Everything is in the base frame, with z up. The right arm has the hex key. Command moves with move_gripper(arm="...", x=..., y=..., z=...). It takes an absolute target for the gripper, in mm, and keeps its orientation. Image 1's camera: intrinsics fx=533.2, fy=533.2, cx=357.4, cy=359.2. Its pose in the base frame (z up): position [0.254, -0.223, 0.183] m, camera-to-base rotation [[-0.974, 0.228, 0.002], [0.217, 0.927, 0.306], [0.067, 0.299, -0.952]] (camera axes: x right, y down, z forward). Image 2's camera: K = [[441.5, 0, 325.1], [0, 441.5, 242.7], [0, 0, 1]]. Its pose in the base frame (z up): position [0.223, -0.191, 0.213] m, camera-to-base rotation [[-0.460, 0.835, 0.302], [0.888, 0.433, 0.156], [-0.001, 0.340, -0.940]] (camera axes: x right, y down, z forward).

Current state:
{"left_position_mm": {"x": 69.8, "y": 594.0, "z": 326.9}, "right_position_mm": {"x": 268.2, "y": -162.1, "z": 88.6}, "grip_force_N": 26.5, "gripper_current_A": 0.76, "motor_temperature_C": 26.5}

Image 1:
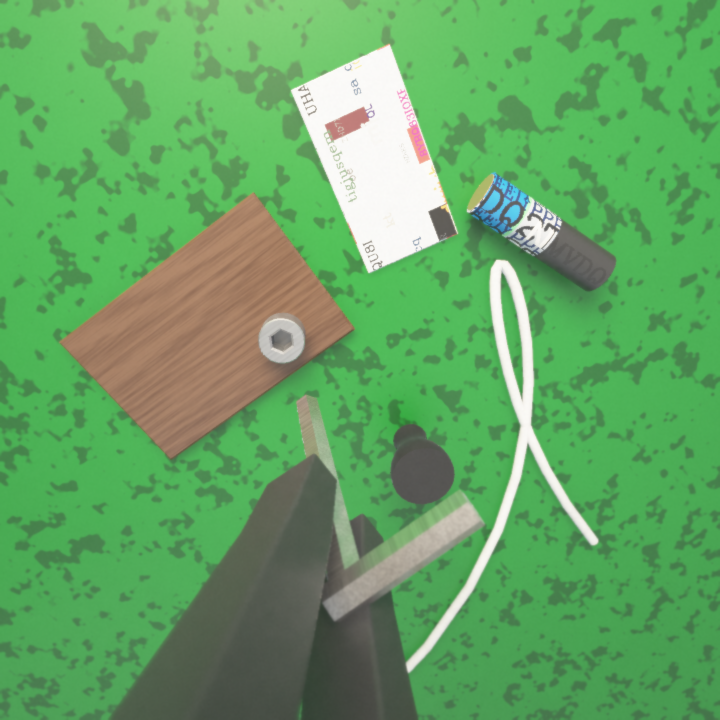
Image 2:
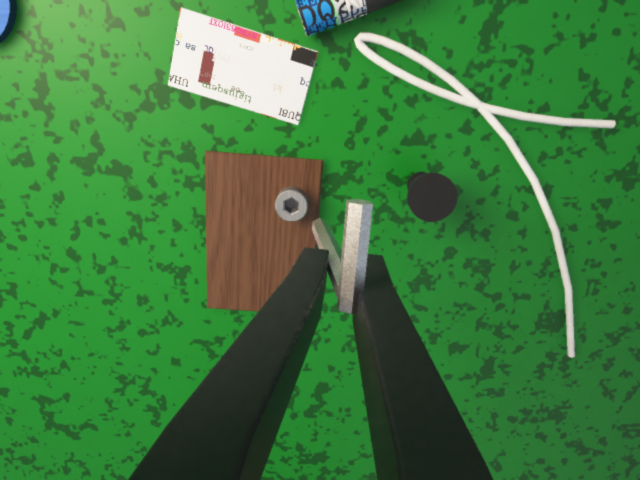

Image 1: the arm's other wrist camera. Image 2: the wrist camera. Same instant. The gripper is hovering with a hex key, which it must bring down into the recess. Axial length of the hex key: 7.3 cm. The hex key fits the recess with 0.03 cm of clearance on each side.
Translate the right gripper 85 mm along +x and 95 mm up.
move_gripper(arm="right", x=353.2, y=-162.1, z=183.6)
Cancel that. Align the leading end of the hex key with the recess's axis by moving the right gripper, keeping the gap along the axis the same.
move_gripper(arm="right", x=274.4, y=-174.0, z=88.6)
